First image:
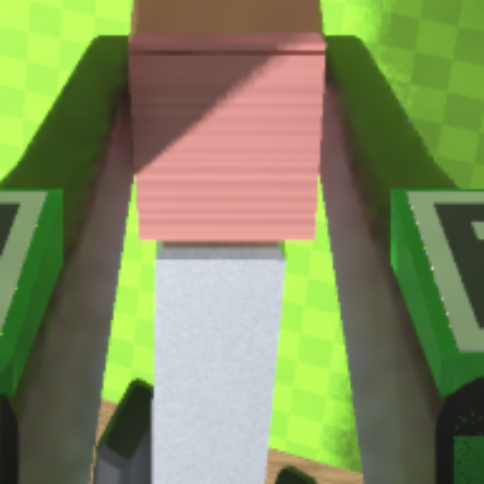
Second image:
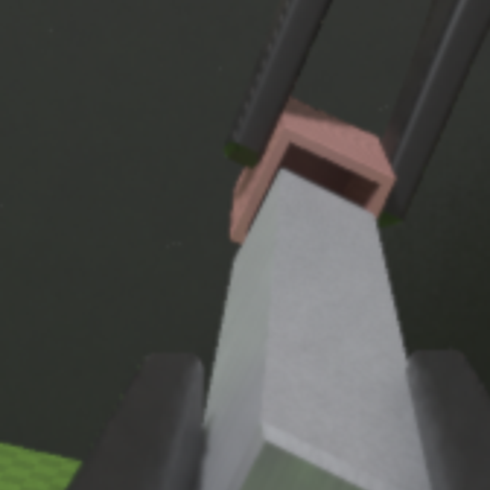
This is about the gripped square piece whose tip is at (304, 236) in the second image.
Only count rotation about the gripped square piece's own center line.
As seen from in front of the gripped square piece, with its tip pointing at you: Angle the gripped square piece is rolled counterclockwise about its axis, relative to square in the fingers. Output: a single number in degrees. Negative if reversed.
+27
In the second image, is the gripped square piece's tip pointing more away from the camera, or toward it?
Away
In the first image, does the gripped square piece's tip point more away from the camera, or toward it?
Toward
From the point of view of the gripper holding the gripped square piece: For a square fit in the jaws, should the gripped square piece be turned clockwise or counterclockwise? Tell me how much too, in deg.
Counterclockwise, 27°
